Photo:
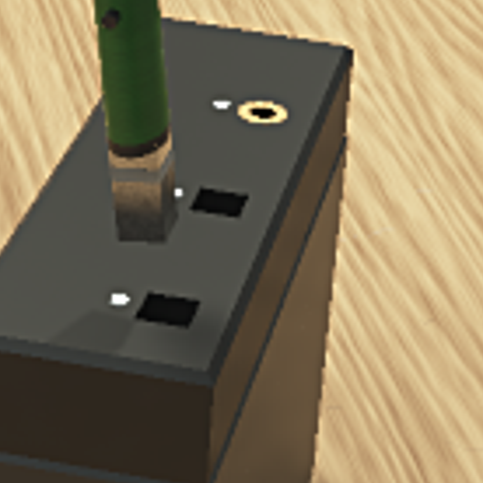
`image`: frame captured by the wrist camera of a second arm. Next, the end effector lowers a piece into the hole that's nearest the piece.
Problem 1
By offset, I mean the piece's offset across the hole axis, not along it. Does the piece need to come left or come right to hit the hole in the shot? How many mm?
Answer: Right, 3.1 mm

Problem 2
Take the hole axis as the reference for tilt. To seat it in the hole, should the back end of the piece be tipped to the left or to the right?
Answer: right

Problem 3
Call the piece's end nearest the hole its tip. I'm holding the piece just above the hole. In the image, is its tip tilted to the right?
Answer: Yes

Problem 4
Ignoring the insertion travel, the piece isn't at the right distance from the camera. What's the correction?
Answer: Bring it closer to the camera.

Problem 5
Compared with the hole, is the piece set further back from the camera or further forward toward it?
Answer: Further back

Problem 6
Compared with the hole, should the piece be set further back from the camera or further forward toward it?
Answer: Further forward
